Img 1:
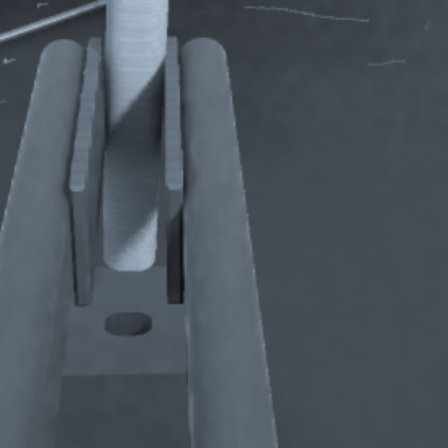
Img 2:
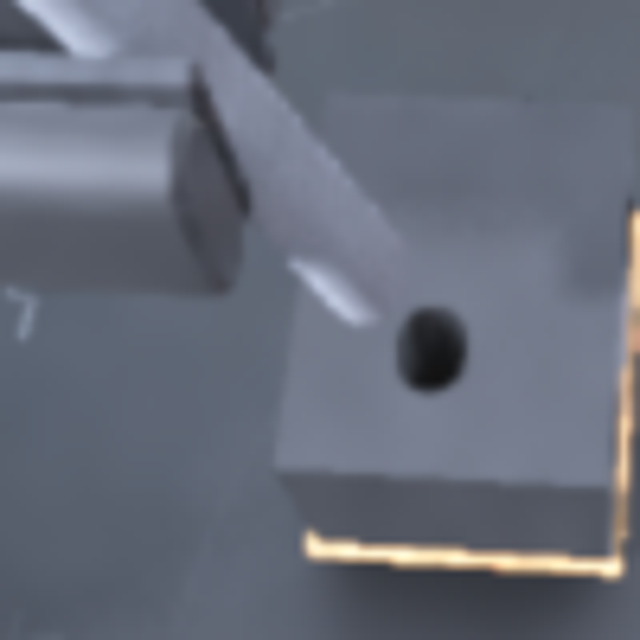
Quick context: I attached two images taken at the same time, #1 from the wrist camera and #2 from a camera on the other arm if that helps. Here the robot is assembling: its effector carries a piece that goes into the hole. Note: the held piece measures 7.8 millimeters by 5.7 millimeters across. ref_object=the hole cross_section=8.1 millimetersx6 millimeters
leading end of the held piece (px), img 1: (129, 256)
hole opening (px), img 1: (128, 323)
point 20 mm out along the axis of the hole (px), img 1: (124, 217)
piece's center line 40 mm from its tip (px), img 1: (135, 46)
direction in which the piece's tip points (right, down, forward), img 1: [-0.06, 0.79, 0.62]
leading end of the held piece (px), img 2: (371, 275)
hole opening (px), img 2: (431, 349)
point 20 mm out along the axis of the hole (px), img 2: (401, 238)
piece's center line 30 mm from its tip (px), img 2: (185, 77)
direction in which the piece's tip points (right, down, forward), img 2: [0.30, 0.33, 0.90]
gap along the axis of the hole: 14.8 mm
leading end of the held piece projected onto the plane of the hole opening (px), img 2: (396, 354)
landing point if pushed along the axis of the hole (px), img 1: (131, 335)
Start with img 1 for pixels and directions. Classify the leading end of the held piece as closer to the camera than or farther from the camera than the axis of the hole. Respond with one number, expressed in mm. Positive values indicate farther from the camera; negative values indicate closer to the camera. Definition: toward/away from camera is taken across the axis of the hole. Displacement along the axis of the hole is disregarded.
-2.9
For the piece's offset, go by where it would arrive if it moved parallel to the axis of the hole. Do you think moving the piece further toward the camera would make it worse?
Yes
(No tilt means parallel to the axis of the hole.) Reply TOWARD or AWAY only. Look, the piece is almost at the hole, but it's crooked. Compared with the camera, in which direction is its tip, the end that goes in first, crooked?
AWAY
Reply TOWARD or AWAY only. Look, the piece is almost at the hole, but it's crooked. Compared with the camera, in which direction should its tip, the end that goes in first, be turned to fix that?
TOWARD
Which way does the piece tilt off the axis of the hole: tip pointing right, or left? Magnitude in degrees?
left, 2°
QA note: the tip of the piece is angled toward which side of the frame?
Left
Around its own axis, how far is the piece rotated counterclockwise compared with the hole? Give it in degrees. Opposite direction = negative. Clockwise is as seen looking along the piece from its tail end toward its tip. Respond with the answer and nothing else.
0
